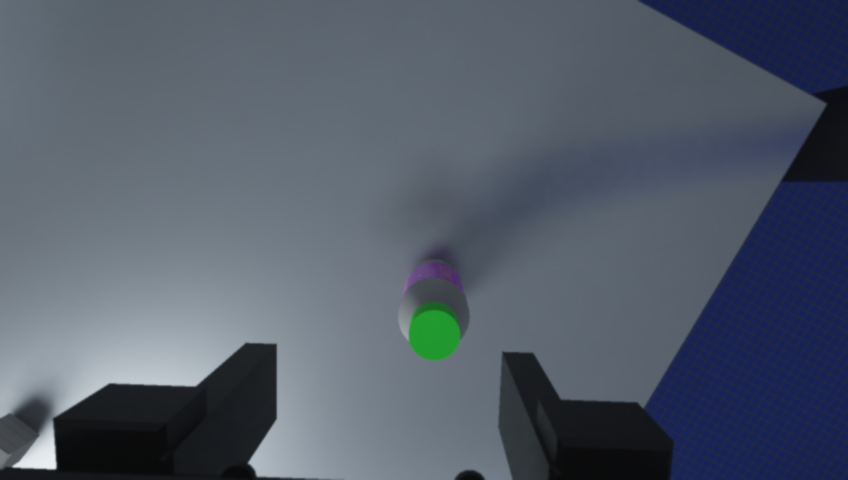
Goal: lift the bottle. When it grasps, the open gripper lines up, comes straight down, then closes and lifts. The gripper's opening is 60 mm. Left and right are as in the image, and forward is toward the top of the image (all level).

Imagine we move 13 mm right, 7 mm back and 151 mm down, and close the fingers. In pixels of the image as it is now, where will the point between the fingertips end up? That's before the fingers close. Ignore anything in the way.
(434, 289)

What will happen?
It slips out as the fingers close.
